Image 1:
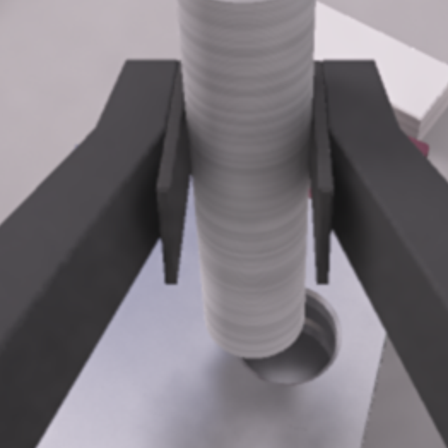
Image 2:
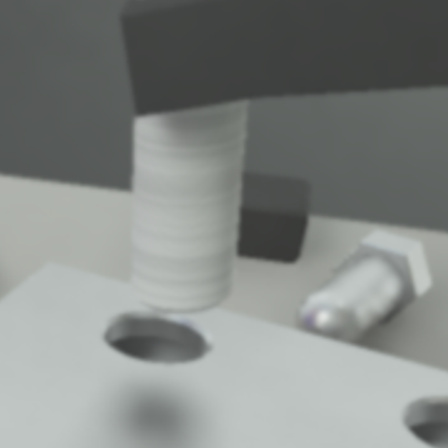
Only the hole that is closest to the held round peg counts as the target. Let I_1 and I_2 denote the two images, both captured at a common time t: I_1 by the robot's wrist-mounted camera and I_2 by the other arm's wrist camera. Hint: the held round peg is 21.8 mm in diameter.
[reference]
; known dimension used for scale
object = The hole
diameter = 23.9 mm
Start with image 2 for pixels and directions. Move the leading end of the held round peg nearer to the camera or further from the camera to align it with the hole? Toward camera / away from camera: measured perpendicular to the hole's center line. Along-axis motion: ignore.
Further

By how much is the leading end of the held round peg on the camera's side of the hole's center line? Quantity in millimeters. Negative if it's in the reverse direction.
7.5

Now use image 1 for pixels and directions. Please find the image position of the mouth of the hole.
[287, 333]

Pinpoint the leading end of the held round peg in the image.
[254, 319]

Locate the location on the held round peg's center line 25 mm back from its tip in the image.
[252, 247]

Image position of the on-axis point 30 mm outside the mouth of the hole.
[288, 266]

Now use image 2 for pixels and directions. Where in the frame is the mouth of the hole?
[156, 336]

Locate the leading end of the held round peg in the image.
[181, 296]

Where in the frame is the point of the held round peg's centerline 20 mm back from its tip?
[185, 208]

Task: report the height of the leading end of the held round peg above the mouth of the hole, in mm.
14.3

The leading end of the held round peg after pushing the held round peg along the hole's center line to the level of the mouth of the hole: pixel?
[170, 354]

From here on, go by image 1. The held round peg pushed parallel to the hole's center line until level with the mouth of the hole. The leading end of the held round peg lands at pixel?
[255, 349]
